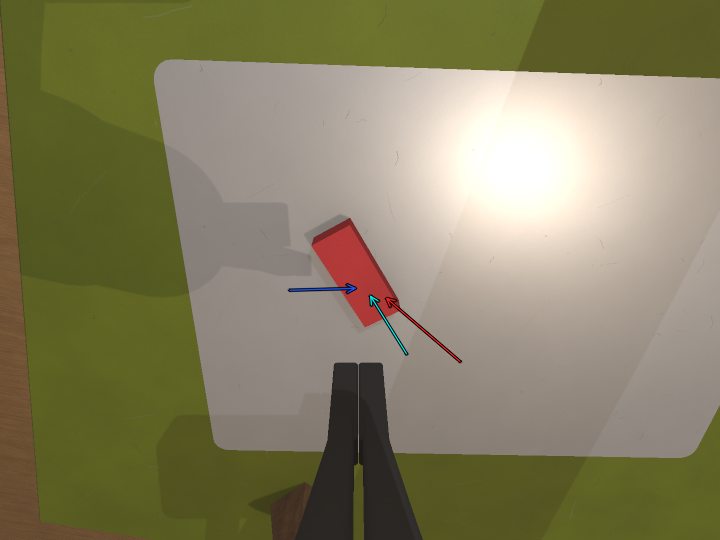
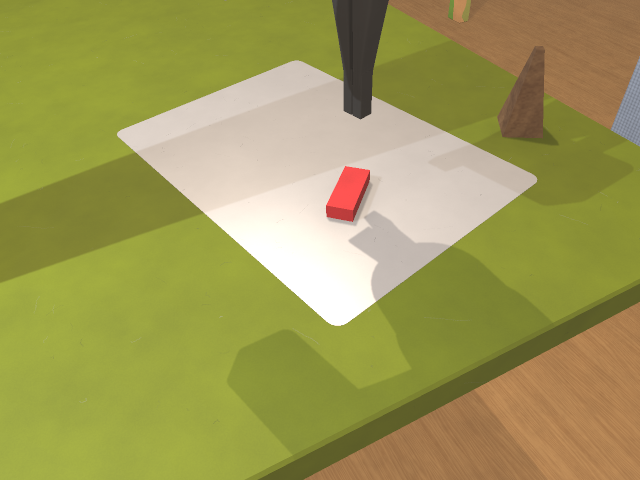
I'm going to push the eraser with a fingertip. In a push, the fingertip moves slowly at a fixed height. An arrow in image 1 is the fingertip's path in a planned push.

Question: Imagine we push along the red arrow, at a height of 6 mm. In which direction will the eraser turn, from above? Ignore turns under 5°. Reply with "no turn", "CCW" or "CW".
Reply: no turn
